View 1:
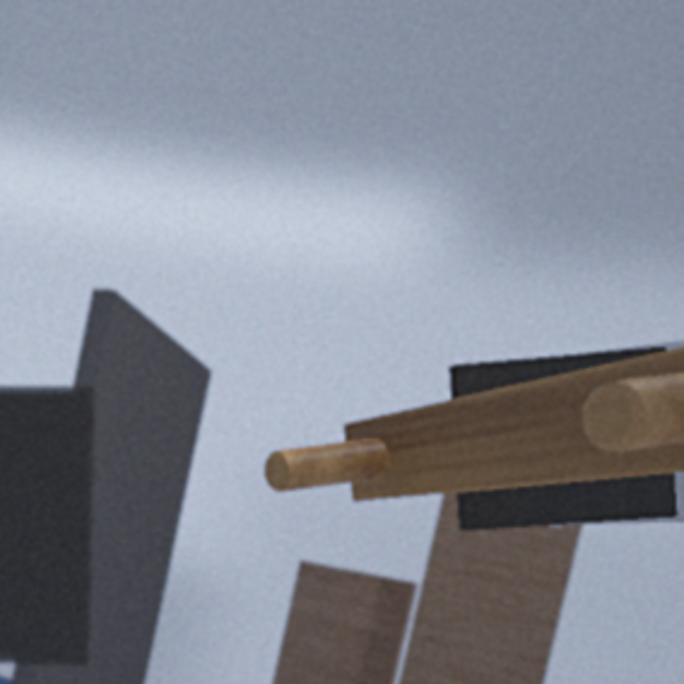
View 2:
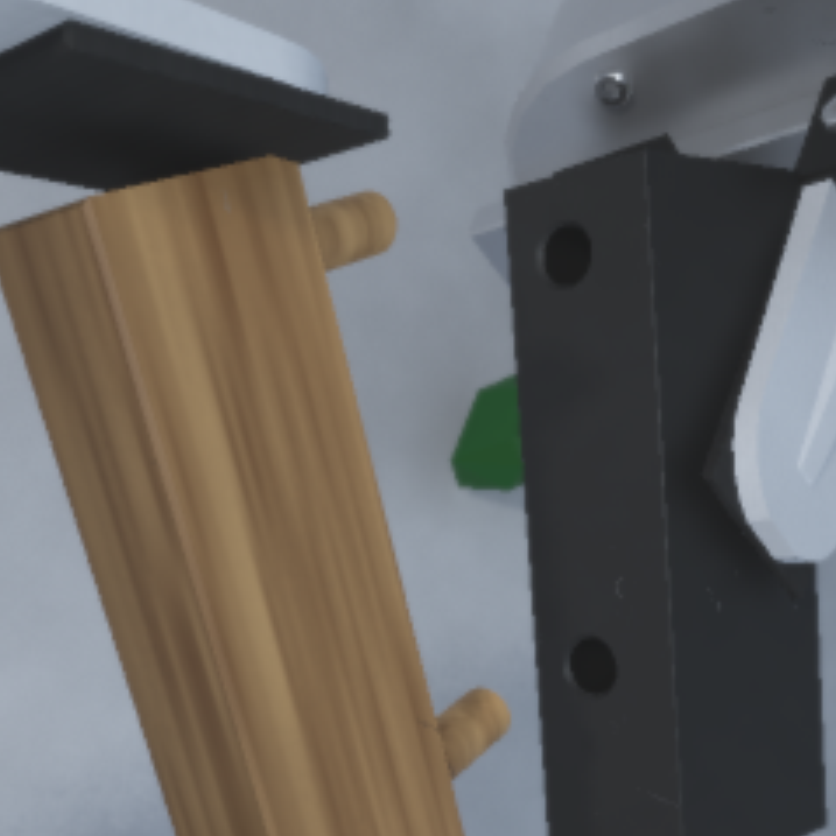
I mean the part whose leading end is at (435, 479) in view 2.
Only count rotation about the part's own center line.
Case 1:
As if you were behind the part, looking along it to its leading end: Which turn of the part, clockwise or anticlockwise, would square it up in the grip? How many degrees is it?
Clockwise, 2°
